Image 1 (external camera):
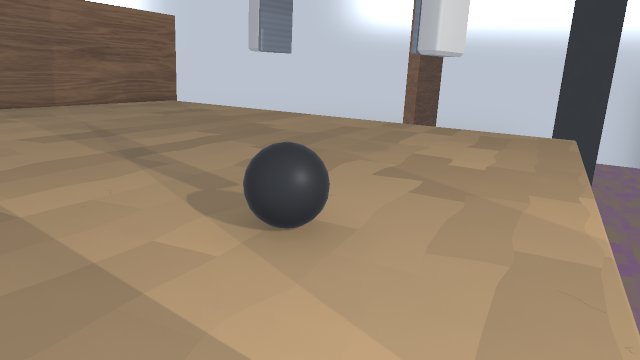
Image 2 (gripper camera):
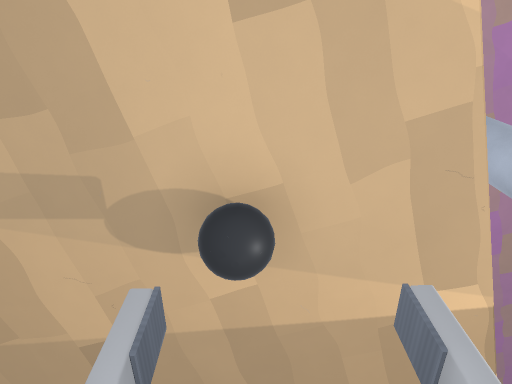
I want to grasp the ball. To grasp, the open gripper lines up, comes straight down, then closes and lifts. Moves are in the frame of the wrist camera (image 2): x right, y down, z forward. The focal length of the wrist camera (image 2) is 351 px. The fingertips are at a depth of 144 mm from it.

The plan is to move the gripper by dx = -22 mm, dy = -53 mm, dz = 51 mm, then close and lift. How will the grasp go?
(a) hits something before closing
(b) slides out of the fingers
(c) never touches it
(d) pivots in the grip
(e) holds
c

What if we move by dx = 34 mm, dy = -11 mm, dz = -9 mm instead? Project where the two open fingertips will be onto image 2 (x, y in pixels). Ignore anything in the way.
(246, 286) and (496, 283)

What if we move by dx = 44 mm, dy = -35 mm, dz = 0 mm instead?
(271, 223) and (504, 220)

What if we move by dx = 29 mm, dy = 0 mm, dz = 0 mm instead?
(234, 307) and (468, 304)

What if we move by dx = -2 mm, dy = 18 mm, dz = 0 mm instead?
(158, 352) and (391, 349)

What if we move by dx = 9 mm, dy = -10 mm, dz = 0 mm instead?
(186, 283) and (419, 280)

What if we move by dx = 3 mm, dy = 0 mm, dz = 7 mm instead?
(176, 302) and (399, 299)

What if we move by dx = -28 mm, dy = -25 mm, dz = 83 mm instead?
(154, 227) and (303, 225)
